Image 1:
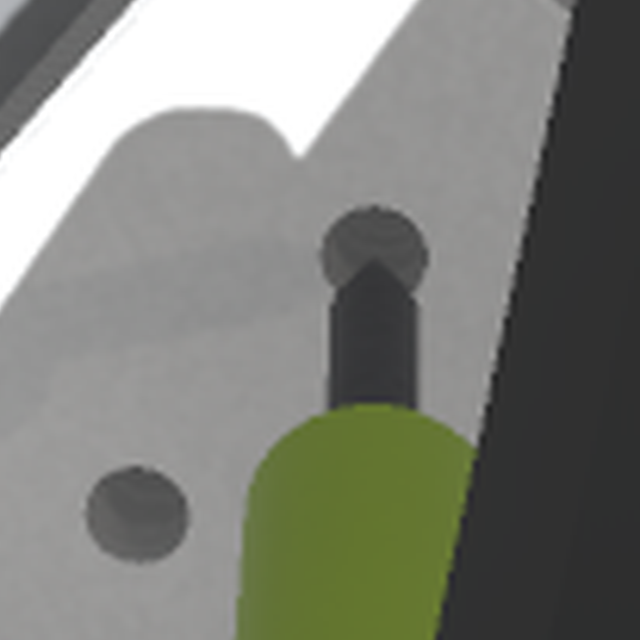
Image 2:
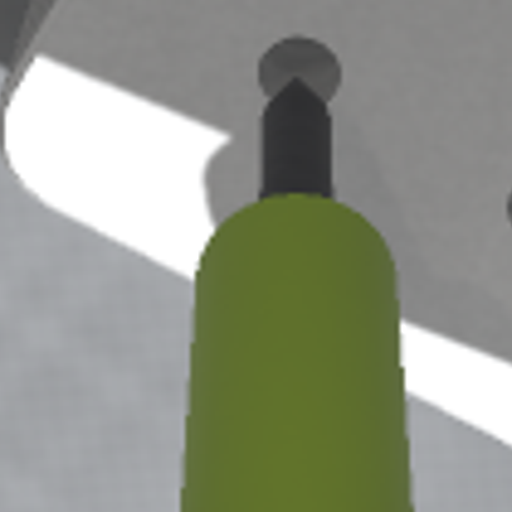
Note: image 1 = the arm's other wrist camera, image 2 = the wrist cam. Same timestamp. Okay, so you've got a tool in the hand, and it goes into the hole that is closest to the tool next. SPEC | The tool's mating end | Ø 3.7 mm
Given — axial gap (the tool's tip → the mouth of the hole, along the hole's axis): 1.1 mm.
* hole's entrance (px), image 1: (374, 257)
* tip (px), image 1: (374, 263)
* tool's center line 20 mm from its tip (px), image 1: (373, 463)
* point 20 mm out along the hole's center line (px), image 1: (347, 424)
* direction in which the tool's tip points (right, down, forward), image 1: [-0.01, -0.39, 0.92]
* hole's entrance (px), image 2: (299, 74)
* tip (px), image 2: (296, 82)
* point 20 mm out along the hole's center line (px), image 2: (277, 250)
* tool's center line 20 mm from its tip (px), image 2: (296, 239)
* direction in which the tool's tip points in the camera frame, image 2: [-0.01, -0.39, 0.92]
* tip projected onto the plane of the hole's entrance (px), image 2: (297, 73)
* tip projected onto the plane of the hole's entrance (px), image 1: (376, 255)
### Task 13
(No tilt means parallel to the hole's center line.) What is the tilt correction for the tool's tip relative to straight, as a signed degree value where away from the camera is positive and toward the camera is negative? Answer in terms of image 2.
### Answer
-4°
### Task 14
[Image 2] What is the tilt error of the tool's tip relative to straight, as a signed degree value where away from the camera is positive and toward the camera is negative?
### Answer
+4°
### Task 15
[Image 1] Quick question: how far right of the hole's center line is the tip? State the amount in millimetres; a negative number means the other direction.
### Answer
0
